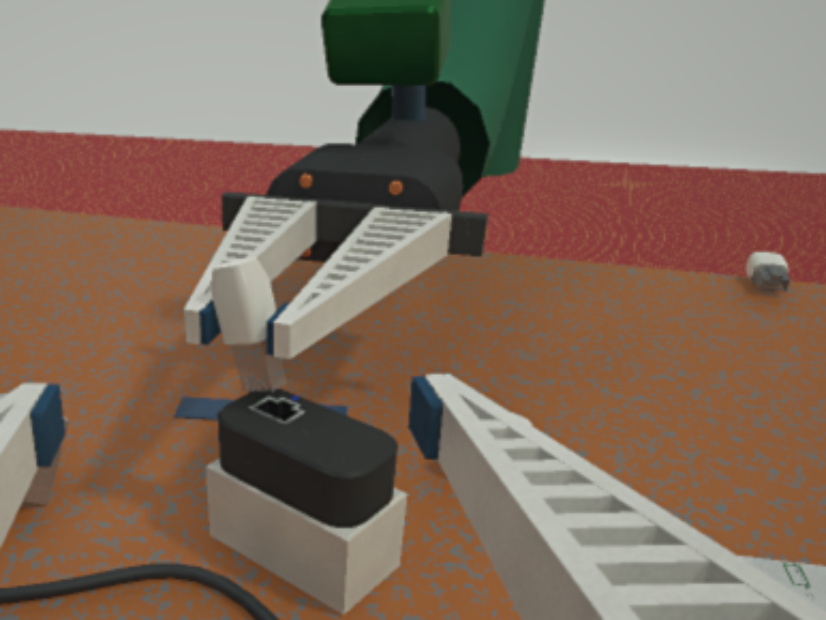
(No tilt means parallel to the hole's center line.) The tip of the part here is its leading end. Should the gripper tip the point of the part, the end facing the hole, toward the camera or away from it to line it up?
Away from it
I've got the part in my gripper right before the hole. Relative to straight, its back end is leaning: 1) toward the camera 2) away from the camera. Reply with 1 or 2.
2
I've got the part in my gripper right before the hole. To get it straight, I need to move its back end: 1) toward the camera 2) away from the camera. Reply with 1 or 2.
1
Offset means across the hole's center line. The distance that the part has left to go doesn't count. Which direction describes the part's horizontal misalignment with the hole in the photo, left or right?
Left
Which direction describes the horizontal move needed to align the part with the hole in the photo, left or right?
Right
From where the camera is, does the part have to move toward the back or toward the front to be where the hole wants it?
front
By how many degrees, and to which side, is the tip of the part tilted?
13° to the right
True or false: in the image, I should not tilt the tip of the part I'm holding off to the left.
False
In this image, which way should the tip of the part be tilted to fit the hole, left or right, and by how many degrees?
Left, 13 degrees
